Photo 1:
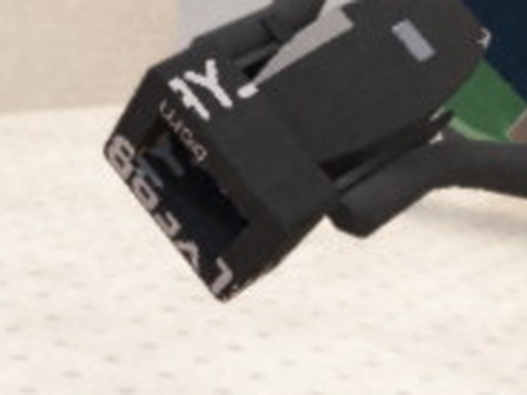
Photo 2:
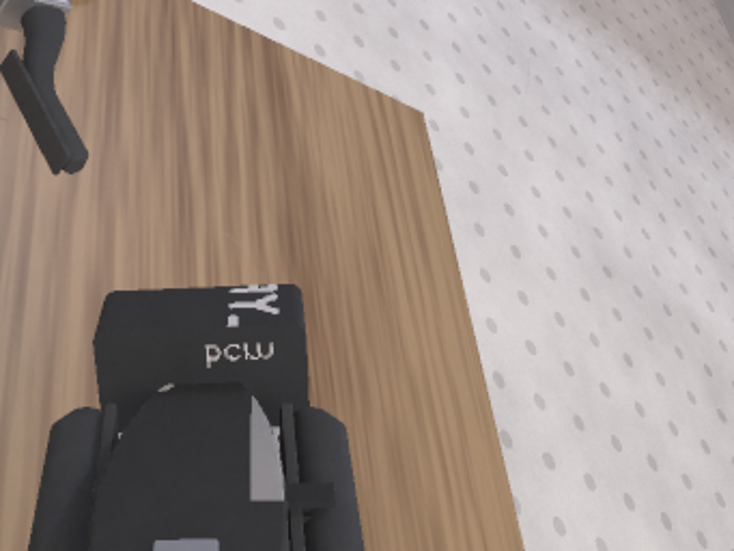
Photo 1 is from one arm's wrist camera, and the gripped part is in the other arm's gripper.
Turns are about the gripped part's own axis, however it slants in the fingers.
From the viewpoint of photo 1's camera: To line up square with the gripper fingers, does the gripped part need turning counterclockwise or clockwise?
counterclockwise

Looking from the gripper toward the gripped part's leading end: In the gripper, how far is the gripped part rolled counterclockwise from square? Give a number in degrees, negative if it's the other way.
4

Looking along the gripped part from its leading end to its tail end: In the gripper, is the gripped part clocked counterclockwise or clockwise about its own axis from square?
clockwise

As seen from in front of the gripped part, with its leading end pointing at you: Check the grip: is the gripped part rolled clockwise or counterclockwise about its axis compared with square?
clockwise
